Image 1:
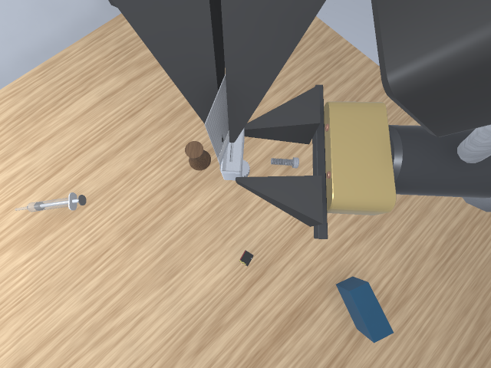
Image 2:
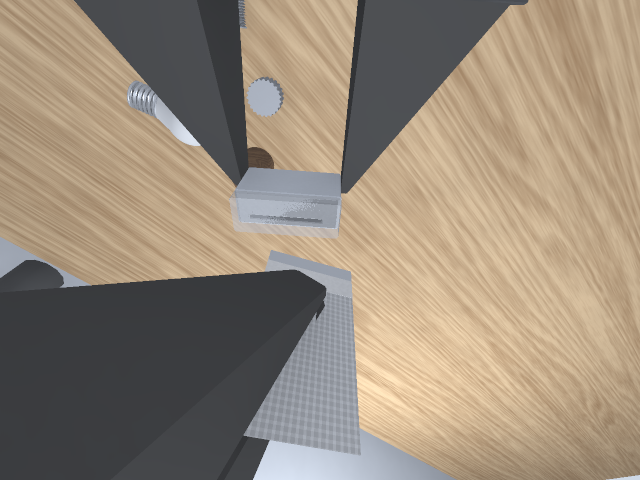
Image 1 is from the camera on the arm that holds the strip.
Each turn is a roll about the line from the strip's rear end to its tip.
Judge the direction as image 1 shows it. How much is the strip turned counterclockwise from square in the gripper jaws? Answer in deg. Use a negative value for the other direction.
-15
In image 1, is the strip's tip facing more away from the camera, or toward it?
Away
